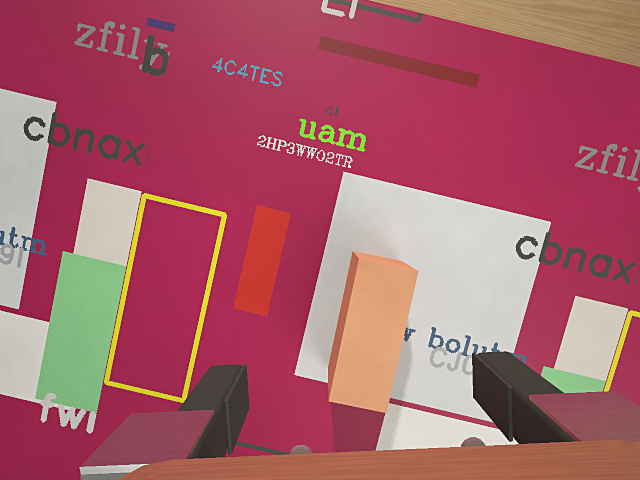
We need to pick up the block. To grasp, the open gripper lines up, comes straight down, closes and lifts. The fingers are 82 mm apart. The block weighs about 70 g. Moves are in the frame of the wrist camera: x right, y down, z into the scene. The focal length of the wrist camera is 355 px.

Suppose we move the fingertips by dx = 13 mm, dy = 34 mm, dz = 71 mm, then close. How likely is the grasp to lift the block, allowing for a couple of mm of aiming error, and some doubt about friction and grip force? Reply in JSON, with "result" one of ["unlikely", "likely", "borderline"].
{"result": "borderline"}
